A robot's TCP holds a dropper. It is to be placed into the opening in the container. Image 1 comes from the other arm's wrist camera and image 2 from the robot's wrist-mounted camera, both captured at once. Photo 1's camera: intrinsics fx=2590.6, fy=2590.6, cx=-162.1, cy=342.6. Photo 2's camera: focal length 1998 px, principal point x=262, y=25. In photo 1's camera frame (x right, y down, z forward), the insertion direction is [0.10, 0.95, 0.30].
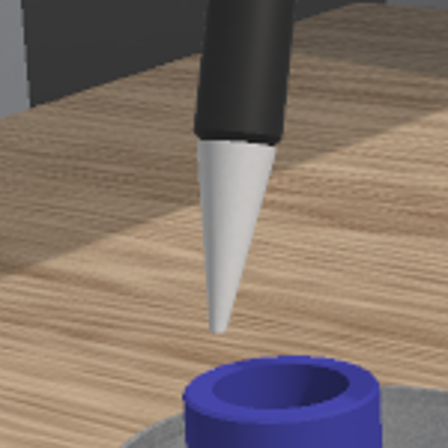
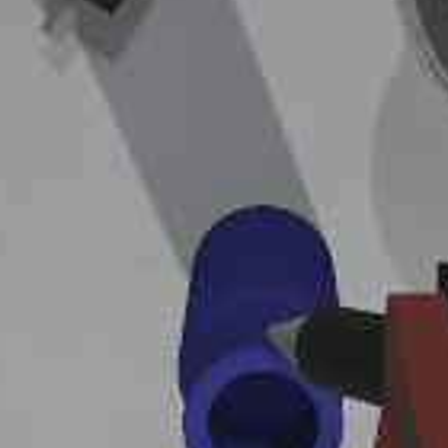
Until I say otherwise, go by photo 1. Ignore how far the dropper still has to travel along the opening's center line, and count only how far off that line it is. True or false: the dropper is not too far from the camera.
False
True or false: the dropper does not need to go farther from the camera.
True
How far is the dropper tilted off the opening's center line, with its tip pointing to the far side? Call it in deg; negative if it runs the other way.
-18.9
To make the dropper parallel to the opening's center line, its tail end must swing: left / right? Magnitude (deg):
left, 9.2°
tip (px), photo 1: x=217, y=332
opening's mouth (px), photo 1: x=280, y=385
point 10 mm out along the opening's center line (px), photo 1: x=275, y=290
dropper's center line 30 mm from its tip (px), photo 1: x=247, y=44
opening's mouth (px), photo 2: x=263, y=425
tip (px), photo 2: x=273, y=333
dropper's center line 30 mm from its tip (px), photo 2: x=366, y=356
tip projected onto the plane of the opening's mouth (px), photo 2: x=273, y=327
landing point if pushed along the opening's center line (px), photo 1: x=218, y=355
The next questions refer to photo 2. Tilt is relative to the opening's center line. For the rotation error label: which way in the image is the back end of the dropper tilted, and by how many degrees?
Right, 18.5°
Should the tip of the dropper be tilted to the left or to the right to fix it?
The tip should be tilted to the right.
